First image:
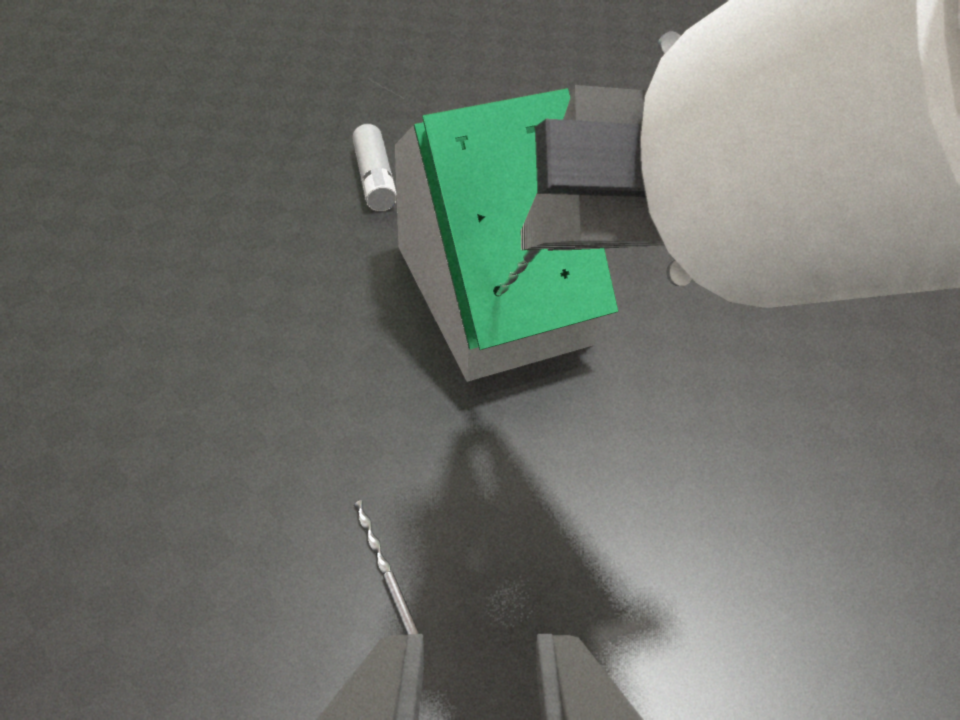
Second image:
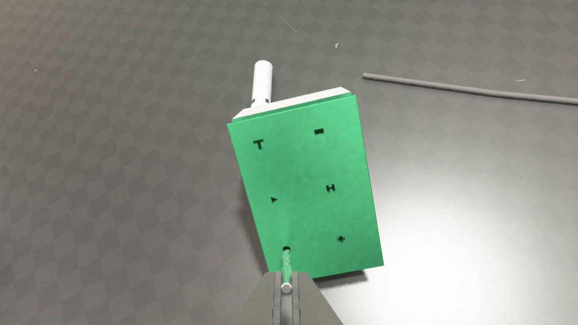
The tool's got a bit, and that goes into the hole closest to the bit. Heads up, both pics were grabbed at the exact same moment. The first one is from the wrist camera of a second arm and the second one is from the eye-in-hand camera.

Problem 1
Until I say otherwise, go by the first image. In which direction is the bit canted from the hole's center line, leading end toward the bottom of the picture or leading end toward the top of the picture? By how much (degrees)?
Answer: down, 20°

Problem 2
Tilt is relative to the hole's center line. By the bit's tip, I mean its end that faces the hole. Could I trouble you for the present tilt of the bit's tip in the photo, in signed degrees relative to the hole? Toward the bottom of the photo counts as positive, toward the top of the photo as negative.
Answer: +20°

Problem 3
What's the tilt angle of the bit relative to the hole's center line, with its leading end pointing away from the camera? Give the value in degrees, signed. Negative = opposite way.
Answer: -4

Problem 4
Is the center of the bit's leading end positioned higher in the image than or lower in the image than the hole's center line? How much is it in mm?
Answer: 0 mm

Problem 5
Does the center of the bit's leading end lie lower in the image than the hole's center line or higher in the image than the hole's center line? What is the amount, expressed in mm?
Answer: 0 mm
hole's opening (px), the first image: (498, 291)
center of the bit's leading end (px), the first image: (499, 292)
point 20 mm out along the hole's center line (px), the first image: (517, 288)
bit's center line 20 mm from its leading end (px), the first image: (519, 268)
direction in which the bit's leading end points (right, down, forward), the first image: [-0.29, 0.31, 0.90]
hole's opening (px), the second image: (286, 249)
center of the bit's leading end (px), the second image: (286, 252)
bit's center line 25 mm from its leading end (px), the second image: (286, 266)
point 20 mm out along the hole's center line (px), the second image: (285, 275)
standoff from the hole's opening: 2 mm
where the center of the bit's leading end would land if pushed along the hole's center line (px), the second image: (286, 250)
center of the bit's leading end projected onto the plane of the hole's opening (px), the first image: (498, 292)
